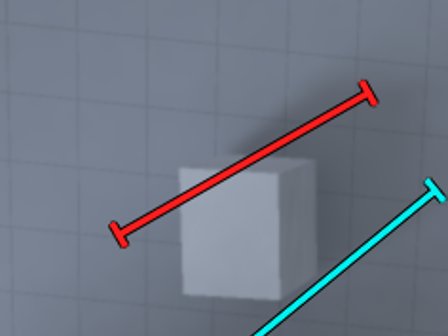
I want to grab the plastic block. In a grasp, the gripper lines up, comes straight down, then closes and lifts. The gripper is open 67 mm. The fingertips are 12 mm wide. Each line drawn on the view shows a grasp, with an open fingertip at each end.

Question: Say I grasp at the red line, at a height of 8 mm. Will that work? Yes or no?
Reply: No
